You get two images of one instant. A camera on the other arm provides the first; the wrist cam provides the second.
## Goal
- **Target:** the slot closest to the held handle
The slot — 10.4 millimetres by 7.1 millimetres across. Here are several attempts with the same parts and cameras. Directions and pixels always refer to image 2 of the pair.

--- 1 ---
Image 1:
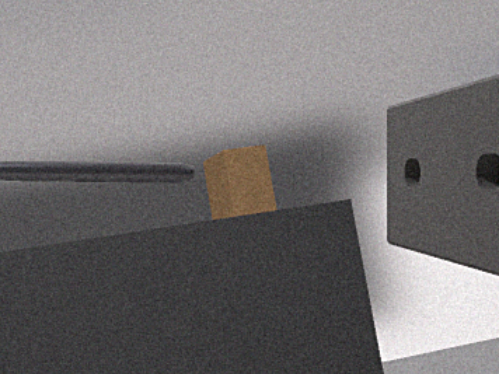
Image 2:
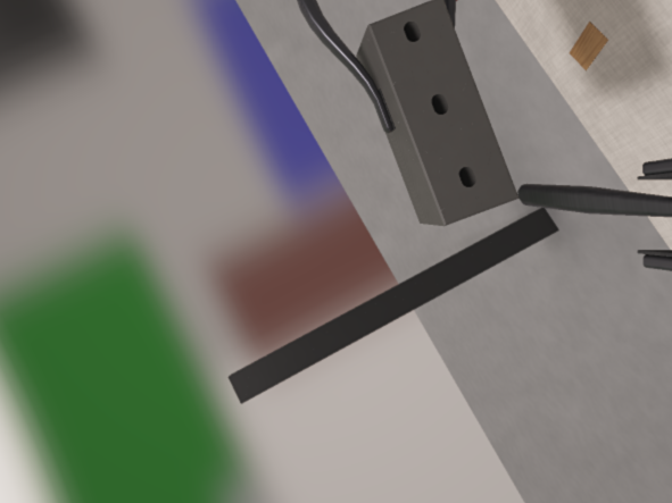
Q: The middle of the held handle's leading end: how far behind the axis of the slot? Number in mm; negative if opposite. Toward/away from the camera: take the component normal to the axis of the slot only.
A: 2.5
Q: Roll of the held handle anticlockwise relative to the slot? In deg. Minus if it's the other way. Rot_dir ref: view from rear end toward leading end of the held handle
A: -8
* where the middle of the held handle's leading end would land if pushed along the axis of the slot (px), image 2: (475, 197)

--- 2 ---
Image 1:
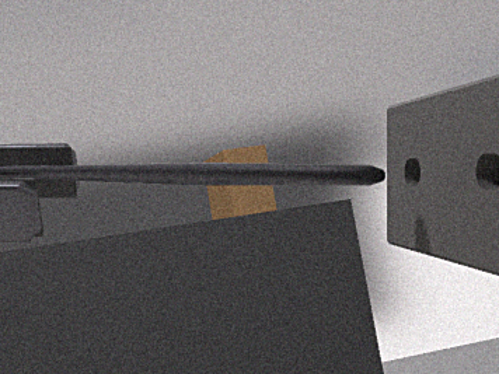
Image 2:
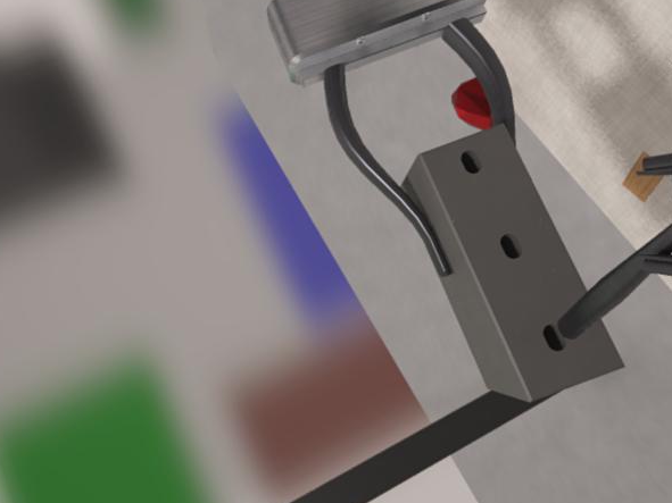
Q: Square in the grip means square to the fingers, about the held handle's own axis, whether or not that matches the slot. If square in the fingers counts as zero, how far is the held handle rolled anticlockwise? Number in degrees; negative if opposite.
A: 24
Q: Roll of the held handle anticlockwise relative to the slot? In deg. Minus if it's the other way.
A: 2
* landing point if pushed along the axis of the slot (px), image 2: (553, 331)
